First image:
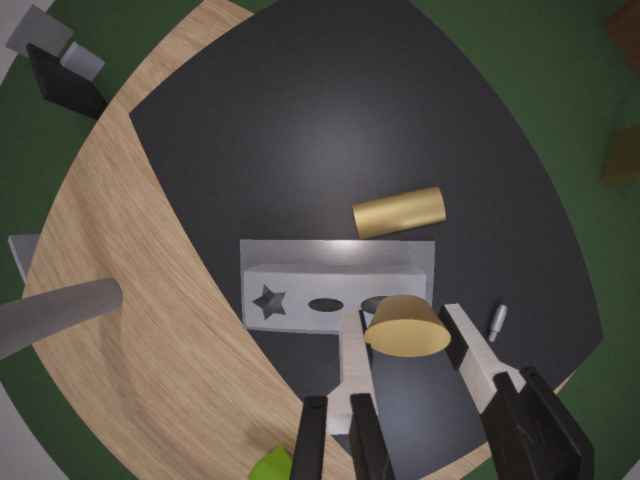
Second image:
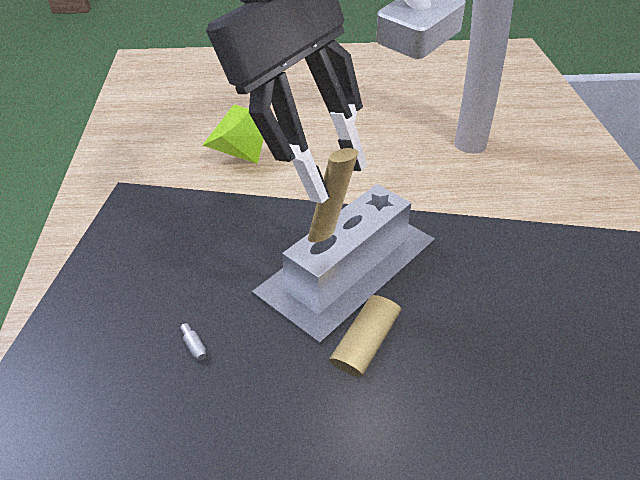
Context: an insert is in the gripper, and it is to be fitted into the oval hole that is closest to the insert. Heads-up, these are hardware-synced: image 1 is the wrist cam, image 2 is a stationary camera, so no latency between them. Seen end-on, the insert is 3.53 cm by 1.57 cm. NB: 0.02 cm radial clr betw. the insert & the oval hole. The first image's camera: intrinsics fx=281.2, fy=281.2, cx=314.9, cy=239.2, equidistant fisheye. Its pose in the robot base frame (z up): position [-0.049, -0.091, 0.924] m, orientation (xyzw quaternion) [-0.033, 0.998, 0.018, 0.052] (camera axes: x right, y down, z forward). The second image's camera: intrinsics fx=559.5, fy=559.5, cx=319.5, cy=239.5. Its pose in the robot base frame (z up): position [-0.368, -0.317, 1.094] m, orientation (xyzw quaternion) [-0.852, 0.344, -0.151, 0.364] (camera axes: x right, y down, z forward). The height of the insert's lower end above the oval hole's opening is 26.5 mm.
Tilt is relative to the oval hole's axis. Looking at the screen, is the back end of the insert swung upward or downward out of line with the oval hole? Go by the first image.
upward
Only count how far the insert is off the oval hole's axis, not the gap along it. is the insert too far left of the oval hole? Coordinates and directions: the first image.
no
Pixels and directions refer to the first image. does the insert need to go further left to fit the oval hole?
yes
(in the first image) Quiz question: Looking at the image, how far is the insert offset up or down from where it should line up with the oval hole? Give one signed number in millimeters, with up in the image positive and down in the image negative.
+7 mm
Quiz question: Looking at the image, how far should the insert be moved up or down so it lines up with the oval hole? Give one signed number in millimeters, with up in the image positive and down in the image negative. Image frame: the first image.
-7 mm
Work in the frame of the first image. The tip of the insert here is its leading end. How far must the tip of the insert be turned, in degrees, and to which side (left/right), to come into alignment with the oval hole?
11 degrees, left
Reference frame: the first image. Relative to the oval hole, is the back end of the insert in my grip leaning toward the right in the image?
No
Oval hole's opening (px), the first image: [382, 305]
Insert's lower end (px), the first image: [403, 305]
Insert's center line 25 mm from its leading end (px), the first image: [404, 311]
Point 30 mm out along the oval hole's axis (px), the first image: [388, 316]
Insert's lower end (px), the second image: [321, 234]
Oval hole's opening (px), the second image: [323, 244]
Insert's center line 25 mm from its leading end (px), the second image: [327, 213]
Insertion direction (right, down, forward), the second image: [-0.01, 0.72, 0.69]
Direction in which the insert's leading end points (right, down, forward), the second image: [-0.21, 0.75, 0.62]
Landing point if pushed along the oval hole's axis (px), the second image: [321, 254]
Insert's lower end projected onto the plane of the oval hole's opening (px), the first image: [397, 296]
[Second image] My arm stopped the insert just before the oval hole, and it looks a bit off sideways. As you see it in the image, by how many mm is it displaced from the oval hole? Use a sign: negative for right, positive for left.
+2 mm
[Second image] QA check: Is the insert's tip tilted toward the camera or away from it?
The tip is tilted 4° toward the camera.
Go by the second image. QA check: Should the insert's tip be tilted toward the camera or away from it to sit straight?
The tip should be tilted 4° away from the camera.
